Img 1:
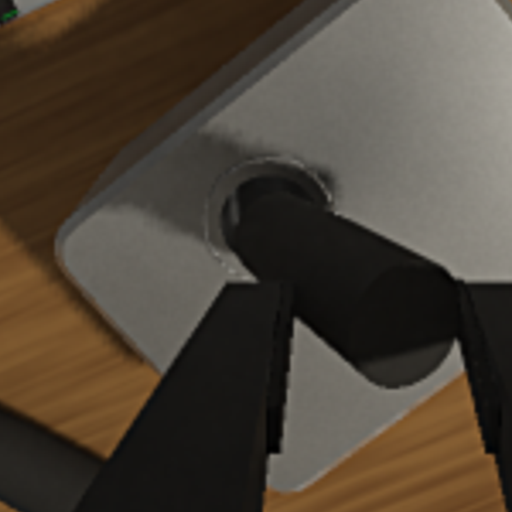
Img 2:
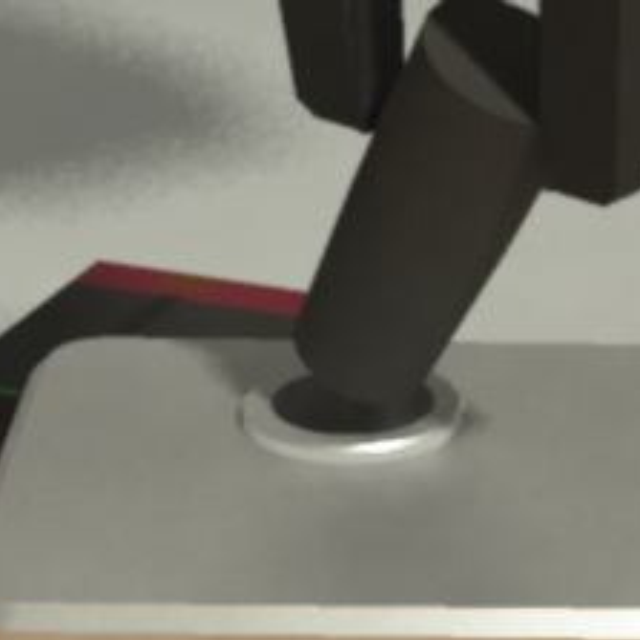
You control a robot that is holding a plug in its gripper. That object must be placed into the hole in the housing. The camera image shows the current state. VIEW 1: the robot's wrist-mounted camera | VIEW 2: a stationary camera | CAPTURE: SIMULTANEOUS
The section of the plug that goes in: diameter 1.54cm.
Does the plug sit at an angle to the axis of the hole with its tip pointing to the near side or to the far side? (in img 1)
far side
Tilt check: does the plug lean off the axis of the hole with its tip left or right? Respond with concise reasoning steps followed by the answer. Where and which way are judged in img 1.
Tip at [273, 234]
30 mm back along its center line: [375, 302]
If it were straight, that would be at [258, 320]
The difference has a component of 113.6 px right
At about 7.94 px/mm, that's 113.6 / 7.94 = 14.3 mm
Its tail end leans asin(14.3 / 30) = 28° that way, so its tip points left
Final answer: left
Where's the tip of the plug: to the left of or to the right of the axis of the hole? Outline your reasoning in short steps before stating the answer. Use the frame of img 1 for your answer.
Tip at [273, 234], hole at [269, 222]
Gap along the axis ≈ 5.3 mm
Pushed straight in, it lands at [276, 222]
Its miss has a component of 6.2 px right
Scale that way ≈ 6.33 px/mm
Offset = 6.2 / 6.33 = 1.0 mm
Final answer: right
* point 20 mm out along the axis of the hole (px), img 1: [259, 272]
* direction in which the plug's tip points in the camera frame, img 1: [-0.49, -0.15, 0.86]
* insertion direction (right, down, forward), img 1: [0.00, -0.20, 0.98]
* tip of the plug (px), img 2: [359, 352]
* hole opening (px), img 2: [353, 401]
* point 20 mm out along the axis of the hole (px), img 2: [346, 203]
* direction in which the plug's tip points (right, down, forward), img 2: [-0.41, 0.62, 0.66]
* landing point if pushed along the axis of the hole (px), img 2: [361, 404]
